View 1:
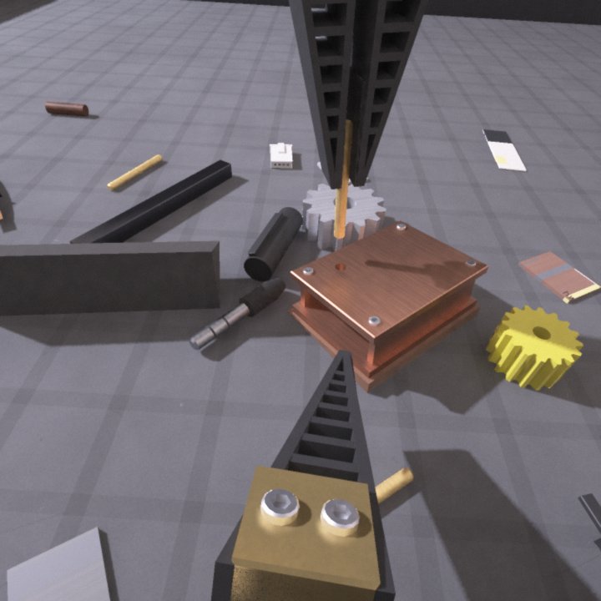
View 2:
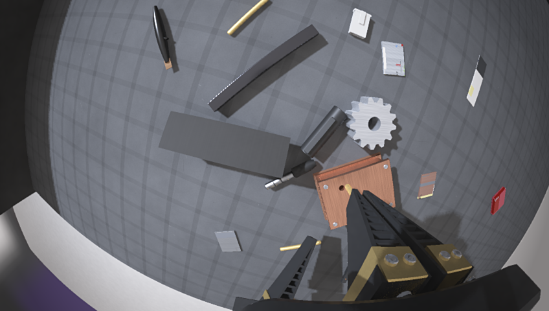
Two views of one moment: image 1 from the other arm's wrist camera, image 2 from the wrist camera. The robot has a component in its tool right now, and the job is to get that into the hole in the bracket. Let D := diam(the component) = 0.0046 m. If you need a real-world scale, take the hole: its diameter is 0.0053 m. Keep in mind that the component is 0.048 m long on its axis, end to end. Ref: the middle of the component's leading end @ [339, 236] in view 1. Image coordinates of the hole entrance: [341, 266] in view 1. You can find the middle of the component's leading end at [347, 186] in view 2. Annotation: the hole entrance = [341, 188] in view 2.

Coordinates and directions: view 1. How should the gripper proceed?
Tilt the component's tail end 3° away from the camera, pivoting on its tip. Move the component 1 mm right and 6 mm toward the camera. Then guide it straight in.
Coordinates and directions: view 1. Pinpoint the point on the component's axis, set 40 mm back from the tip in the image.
[345, 144]
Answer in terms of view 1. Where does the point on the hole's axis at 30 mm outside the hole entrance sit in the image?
[344, 204]
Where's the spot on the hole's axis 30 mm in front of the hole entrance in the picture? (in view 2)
[351, 202]
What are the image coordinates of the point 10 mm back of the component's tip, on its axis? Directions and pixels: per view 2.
[350, 191]
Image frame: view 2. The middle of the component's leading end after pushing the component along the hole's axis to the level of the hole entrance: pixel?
[343, 181]
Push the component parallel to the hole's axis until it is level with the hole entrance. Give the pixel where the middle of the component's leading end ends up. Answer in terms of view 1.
[338, 258]
